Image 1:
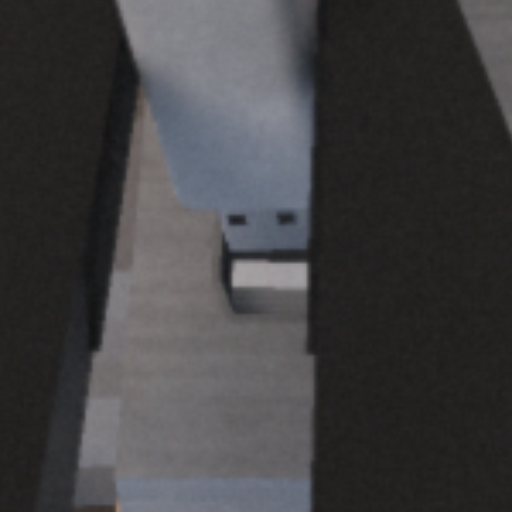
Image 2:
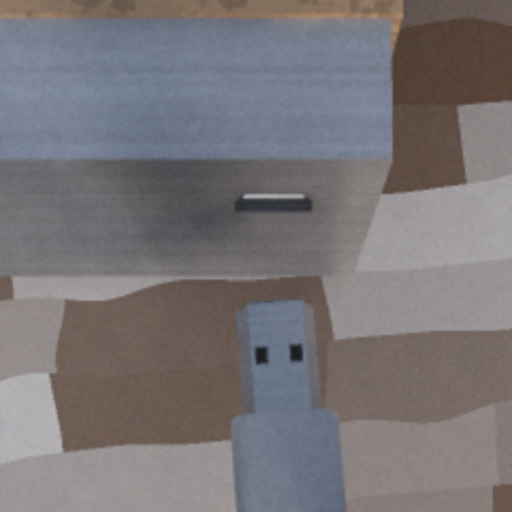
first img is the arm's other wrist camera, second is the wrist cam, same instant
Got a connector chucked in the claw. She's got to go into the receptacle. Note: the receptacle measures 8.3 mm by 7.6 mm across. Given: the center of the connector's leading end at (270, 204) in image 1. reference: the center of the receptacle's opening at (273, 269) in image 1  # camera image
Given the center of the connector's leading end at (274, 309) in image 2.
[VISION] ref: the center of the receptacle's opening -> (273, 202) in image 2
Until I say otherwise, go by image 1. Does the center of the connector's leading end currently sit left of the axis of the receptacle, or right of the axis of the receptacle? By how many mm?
0 mm
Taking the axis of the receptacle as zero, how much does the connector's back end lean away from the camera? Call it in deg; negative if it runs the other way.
-5
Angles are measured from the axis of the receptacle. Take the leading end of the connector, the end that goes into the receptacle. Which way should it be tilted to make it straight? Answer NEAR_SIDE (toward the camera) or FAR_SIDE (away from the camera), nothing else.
NEAR_SIDE
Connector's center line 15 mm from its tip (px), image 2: (285, 451)
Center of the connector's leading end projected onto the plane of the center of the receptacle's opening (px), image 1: (273, 280)
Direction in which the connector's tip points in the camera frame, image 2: [-0.08, -0.97, 0.23]
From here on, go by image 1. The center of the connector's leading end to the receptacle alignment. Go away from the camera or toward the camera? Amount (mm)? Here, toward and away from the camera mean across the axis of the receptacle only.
Away, 1 mm
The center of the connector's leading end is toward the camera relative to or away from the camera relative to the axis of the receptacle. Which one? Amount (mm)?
Toward, 1 mm
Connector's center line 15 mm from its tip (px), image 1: (250, 114)
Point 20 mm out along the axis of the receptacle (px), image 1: (269, 134)
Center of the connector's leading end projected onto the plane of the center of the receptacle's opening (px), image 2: (273, 200)
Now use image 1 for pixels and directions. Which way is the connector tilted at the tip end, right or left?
Right
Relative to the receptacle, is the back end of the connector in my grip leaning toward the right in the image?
No
